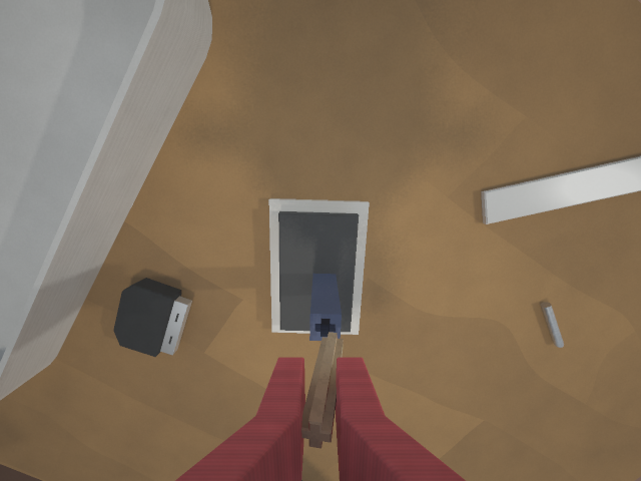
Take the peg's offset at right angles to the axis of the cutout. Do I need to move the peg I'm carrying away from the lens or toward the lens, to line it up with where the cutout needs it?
I need to move it toward the lens.
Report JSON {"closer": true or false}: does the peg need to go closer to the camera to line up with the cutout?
{"closer": true}
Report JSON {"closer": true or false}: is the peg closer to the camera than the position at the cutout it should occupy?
{"closer": false}
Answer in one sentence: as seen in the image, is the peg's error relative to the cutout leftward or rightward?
Its error is rightward.
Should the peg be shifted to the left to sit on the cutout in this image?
Yes
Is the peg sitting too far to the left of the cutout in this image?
No
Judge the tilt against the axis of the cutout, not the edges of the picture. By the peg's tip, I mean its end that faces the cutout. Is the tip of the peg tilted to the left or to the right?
The tip is tilted to the right.
